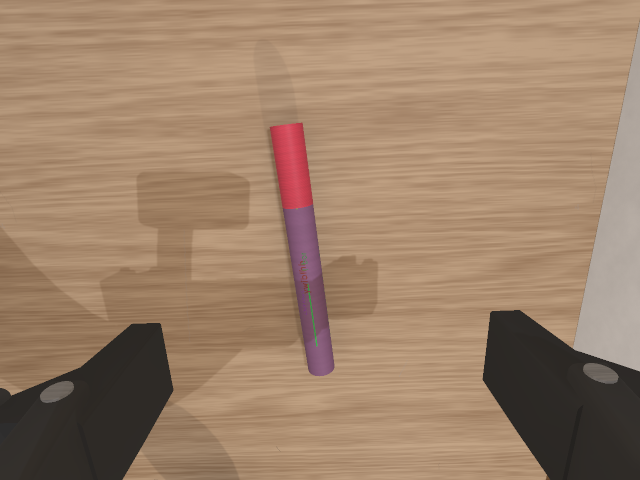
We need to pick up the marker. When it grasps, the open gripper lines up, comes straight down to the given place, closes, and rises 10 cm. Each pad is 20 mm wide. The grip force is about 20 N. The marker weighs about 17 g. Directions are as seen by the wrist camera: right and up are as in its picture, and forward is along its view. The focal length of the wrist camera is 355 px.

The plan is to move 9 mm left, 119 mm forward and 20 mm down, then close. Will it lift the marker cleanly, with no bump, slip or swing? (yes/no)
yes
